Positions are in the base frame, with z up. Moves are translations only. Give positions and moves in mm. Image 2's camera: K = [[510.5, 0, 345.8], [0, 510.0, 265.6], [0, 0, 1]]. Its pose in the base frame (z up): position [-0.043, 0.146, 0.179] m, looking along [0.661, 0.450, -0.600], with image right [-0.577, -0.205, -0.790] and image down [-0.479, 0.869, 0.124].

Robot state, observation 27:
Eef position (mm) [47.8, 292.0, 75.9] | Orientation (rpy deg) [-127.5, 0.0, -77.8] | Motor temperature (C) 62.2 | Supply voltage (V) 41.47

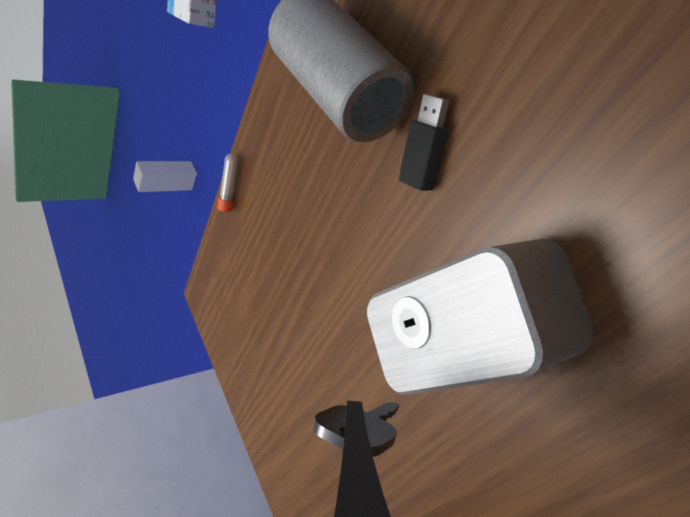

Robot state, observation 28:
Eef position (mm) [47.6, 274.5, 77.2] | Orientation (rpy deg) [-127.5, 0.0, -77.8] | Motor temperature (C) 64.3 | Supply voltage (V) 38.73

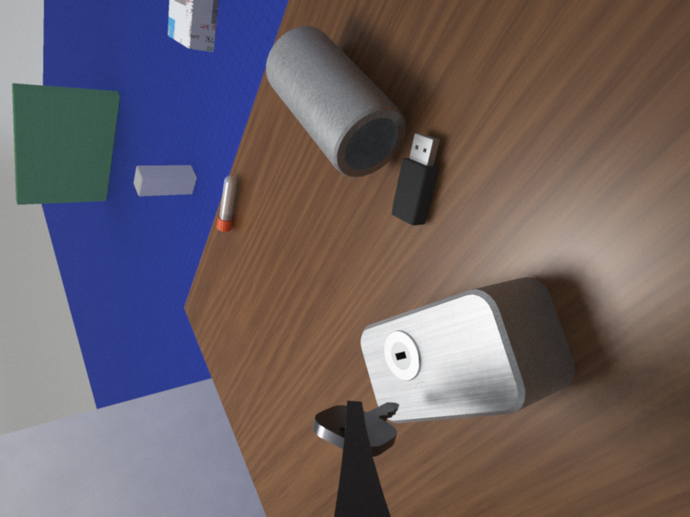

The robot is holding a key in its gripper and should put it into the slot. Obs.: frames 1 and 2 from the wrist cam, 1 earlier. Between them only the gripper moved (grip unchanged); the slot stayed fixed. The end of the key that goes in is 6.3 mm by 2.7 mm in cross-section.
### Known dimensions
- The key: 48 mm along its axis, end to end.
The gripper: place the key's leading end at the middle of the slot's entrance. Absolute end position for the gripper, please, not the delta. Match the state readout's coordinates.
[61.1, 261.4, 67.3]
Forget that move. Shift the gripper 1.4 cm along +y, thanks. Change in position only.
[0.0, 14.0, 0.0]
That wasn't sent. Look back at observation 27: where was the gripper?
[47.8, 292.0, 75.9]
